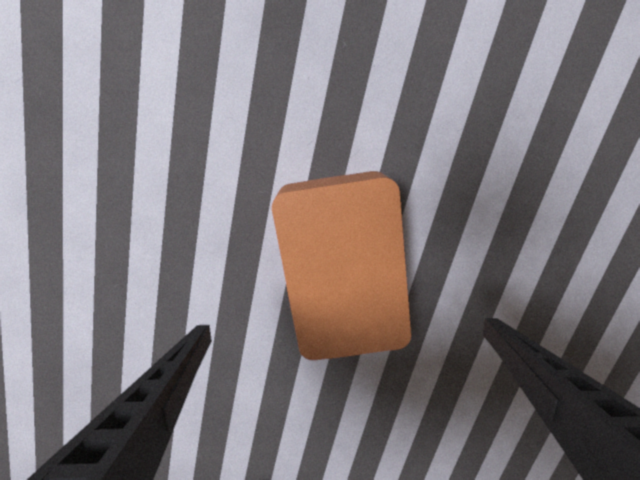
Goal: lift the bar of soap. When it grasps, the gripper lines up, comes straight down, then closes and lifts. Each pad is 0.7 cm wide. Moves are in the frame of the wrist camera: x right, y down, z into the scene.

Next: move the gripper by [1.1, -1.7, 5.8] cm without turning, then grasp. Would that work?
Yes.

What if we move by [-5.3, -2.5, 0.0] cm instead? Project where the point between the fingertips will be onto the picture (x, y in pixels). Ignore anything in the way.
[196, 258]

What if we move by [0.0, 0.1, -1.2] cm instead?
[350, 343]
